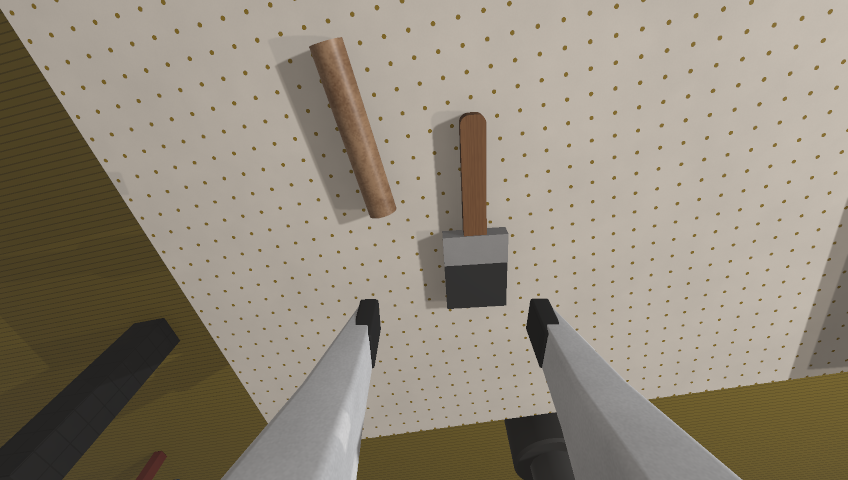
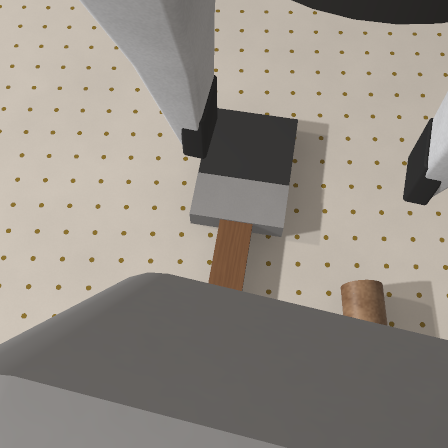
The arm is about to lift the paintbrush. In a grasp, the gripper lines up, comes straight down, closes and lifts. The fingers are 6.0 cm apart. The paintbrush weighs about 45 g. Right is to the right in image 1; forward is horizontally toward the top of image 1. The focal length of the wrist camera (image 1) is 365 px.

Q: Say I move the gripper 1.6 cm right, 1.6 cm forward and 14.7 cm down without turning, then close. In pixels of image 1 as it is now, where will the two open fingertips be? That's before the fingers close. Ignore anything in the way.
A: [422, 170] and [503, 169]

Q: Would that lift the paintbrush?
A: Yes.
